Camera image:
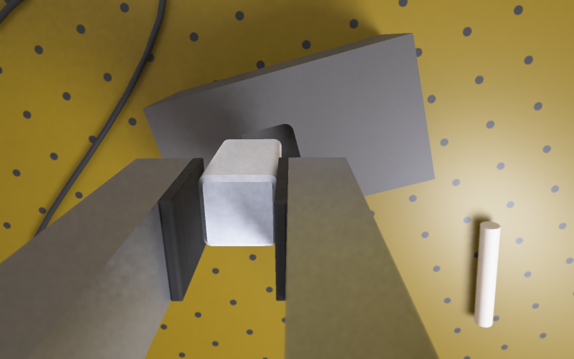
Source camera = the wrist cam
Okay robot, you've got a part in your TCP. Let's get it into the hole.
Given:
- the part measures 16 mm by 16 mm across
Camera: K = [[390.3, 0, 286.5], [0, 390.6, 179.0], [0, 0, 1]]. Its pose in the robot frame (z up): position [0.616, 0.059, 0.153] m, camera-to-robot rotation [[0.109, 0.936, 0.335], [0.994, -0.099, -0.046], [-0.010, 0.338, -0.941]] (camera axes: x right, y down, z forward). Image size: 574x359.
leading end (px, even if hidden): (253, 166)
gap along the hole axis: 10.0 mm
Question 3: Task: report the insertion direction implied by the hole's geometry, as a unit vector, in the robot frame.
[0.00, 0.00, -1.00]
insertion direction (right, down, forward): [0.01, -0.34, 0.94]
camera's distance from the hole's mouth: 11.9 cm
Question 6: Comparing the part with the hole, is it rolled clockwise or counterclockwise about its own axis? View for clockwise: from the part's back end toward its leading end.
clockwise
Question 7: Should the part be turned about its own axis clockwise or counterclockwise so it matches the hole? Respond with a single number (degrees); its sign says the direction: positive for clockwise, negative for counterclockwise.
-15
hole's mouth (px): (270, 156)
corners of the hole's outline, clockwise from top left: (234, 136), (291, 121), (305, 176), (251, 189)
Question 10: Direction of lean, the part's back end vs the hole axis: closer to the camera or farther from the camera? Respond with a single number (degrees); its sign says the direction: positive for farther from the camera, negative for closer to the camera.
0
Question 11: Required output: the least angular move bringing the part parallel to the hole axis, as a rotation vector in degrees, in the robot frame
[0, 0, 0]
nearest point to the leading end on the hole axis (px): (269, 167)
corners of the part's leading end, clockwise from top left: (226, 142), (277, 142), (278, 189), (229, 189)
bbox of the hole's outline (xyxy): [234, 121, 305, 189]
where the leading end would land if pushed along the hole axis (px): (256, 156)
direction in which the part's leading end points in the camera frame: [0.01, -0.34, 0.94]
